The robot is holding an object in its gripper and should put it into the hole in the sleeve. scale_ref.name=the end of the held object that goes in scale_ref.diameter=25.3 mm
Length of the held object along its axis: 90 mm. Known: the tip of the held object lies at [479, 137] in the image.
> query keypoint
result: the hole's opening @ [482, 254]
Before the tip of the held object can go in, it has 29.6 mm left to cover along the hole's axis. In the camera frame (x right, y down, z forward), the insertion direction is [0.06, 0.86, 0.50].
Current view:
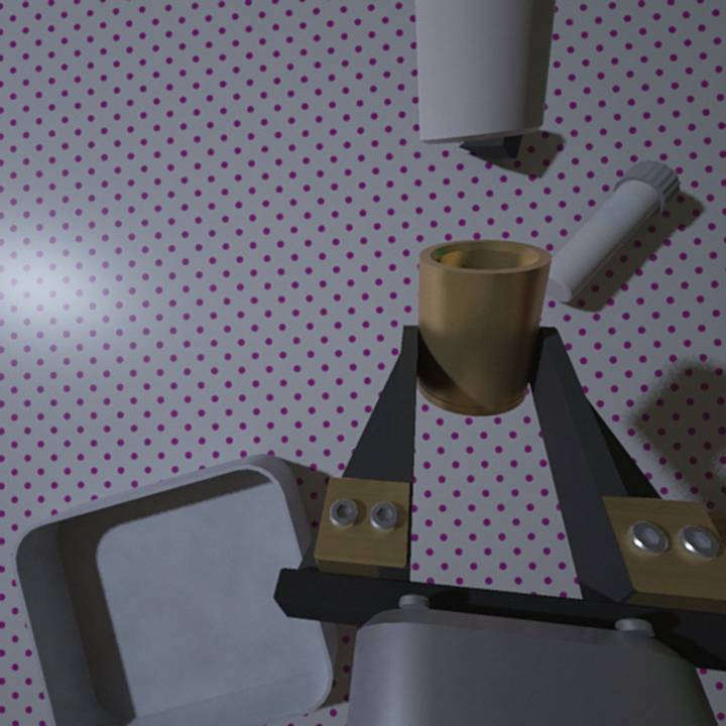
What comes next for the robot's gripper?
Tilt the object's back end 3° right, pivoting on its leading end. Shift the object 3.4 mm right and 16.8 mm away from the camera. Then guide it straight in.
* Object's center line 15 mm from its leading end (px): [481, 50]
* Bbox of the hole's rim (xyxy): [437, 243, 531, 267]
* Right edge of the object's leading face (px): [535, 130]
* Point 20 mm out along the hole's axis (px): [490, 177]
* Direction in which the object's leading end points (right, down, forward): [0.11, 0.86, 0.50]
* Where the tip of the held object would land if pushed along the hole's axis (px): [468, 271]
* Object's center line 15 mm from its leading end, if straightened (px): [486, 50]
